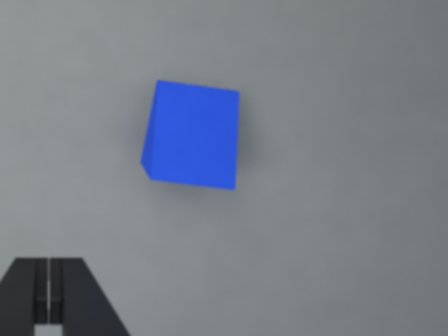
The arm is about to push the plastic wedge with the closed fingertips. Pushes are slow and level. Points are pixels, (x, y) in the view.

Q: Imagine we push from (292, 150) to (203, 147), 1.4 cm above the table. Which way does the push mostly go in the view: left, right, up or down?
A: left

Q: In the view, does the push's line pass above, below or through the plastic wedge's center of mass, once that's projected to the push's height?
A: Through it

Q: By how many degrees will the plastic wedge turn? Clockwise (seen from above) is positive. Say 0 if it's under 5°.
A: 0
